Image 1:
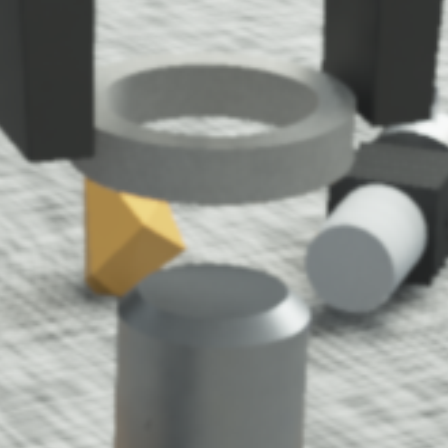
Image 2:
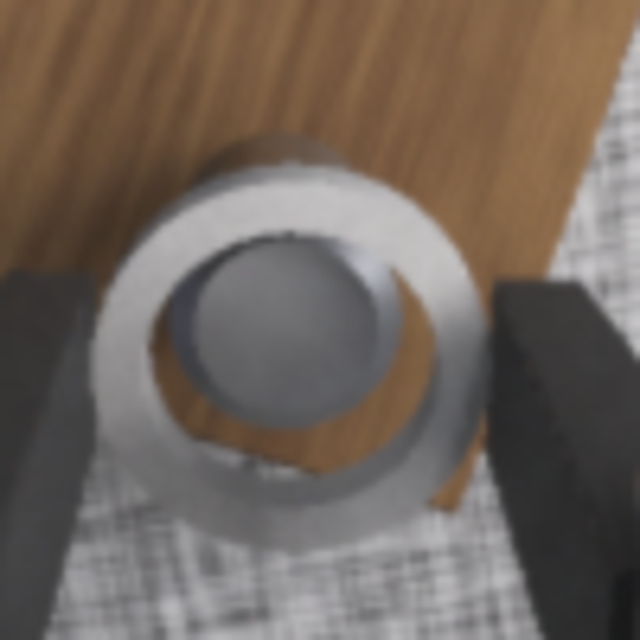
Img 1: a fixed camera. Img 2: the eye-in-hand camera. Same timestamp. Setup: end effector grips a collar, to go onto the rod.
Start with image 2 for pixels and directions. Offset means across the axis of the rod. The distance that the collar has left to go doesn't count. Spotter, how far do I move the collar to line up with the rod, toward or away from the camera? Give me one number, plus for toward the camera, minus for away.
-2 mm
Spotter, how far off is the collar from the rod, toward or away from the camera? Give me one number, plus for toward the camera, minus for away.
+2 mm
